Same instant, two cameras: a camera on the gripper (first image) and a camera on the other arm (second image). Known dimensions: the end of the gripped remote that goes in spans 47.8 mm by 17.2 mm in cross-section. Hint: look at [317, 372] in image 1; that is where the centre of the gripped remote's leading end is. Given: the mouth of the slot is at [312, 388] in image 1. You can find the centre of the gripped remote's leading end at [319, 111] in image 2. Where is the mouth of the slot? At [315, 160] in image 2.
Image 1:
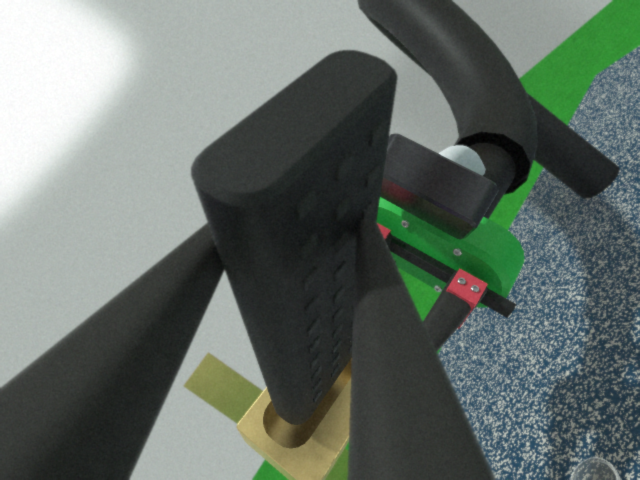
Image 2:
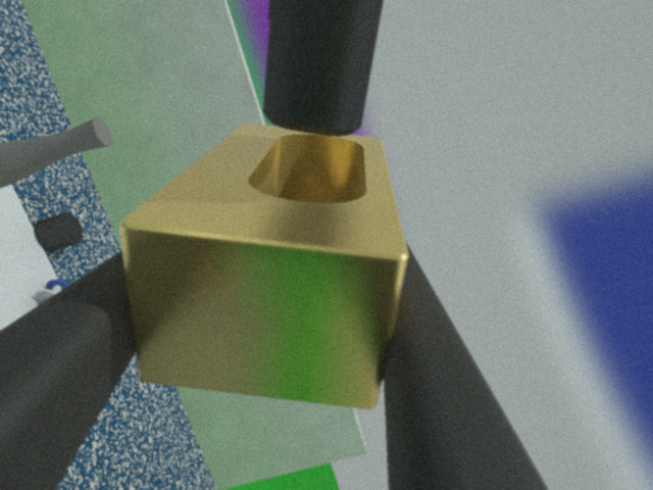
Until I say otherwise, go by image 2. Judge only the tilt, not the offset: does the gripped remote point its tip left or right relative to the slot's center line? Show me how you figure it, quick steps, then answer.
Tip at [319, 111]
10 mm back along its center line: [325, 59]
If it were straight, that would be at [323, 59]
The difference has a component of 2.2 px right
At about 5.03 px/mm, that's 2.2 / 5.03 = 0.4 mm
Its rear end leans asin(0.4 / 10) = 2° that way, so its tip points left
Answer: Left
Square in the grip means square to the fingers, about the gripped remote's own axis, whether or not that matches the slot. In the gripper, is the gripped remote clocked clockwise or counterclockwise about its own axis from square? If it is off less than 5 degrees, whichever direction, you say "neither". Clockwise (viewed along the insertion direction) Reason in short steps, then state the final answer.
Across its tip, its midline runs from [285, 105] to [352, 116]
Square in the fingers, that would run from [287, 109] to [348, 113]
So it's rolled about 30° clockwise
Answer: Clockwise
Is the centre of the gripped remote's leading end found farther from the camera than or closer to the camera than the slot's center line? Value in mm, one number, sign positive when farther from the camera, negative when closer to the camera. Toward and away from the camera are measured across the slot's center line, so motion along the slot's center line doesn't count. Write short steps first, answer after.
Image 2: tip at [319, 111], slot at [315, 160]
Image 1: tip at [317, 372], slot at [312, 388]
Let g be the gap along the axis, d the offset away from image 2's camera, and s the offset to the right in image 2
s ≈ -0.2 mm
In image 2 it looks 10.1 mm out along the axis: 0.96 g + 0.27 d = 10.1
In image 1 it looks 6.5 mm out along the axis: 0.28 g - 0.82 d + 0.5 s = 6.5
Solving: g = 11.7 mm, d = -4.1 mm
Answer: -4.1
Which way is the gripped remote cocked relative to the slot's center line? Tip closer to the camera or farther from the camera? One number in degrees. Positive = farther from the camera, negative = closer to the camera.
0
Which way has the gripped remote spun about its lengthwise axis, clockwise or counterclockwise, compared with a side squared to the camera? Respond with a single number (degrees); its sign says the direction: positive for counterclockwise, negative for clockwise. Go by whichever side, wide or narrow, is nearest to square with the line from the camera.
-3
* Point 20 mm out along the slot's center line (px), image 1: [312, 374]
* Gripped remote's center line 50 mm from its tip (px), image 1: [315, 320]
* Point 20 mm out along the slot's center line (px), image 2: [323, 67]
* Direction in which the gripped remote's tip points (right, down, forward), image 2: [-0.14, 0.89, 0.44]
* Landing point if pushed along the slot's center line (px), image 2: [314, 165]
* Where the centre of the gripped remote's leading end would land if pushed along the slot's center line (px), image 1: [317, 381]
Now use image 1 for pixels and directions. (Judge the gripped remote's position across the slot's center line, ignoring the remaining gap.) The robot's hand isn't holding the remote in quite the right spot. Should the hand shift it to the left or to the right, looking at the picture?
It should shift it to the left.
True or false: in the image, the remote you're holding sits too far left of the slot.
False
